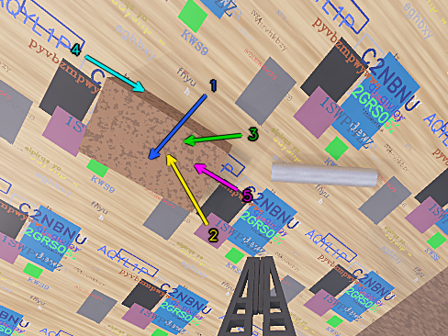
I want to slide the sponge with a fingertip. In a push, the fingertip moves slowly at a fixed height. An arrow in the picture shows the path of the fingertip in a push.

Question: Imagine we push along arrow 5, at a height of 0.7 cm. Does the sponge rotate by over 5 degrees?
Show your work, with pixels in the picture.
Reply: The push goes from (236, 189) to (196, 165).
In the picture, it goes mostly left.
The center of mass is at (159, 147).
The push's line passes through the center of mass.
Pushing left, through the center of mass, slides it with almost no turn.
Answer: No
